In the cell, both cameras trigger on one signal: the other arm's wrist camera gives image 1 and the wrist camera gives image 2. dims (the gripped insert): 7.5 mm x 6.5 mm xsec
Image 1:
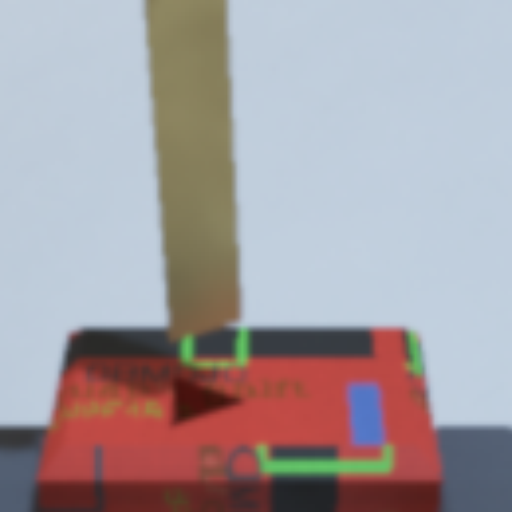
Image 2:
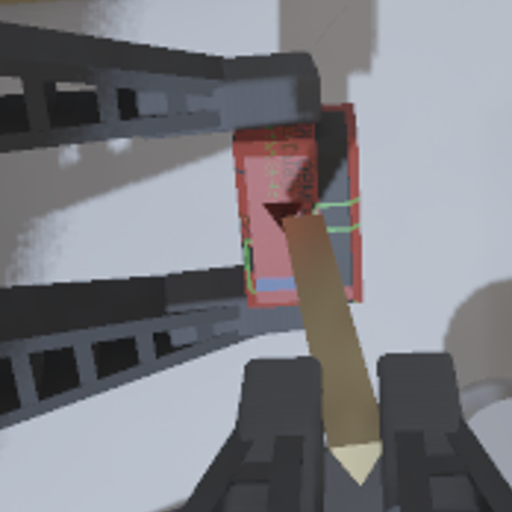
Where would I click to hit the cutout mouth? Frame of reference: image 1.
(197, 401)
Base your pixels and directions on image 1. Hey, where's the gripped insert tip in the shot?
(195, 322)
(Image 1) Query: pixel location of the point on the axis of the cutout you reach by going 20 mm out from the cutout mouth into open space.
(190, 209)
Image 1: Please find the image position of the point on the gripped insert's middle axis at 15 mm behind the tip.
(185, 168)
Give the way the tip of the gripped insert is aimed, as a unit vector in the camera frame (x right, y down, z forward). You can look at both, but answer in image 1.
[0.03, 0.88, 0.47]
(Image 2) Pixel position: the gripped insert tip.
(302, 226)
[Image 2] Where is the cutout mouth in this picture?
(283, 213)
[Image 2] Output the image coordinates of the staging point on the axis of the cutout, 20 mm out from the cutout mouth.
(281, 264)
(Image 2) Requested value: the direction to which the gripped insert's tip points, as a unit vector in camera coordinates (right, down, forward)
[-0.17, -0.47, 0.87]
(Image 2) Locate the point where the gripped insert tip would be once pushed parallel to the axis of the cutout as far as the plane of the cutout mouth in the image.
(302, 211)
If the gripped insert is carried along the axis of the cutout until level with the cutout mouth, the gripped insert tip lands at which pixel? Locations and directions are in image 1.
(197, 377)
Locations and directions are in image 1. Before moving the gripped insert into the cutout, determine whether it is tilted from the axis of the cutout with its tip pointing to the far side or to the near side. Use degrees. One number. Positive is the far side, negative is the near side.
-6.1
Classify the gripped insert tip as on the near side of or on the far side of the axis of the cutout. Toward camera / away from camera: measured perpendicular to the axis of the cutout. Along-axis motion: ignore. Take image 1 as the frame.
far side
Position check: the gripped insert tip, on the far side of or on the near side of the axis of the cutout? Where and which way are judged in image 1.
far side
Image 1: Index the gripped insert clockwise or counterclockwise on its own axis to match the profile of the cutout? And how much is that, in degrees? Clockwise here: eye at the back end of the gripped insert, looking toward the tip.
0.2 degrees clockwise
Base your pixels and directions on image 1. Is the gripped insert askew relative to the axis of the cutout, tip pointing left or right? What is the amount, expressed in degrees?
1.6 degrees right
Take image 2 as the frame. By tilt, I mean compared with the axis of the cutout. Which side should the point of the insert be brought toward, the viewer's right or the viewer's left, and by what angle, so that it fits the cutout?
The viewer's right, 5.8°
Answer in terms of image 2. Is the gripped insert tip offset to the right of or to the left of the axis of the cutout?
right
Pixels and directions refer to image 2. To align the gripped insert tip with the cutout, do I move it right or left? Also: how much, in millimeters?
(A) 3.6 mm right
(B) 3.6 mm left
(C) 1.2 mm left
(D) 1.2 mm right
B
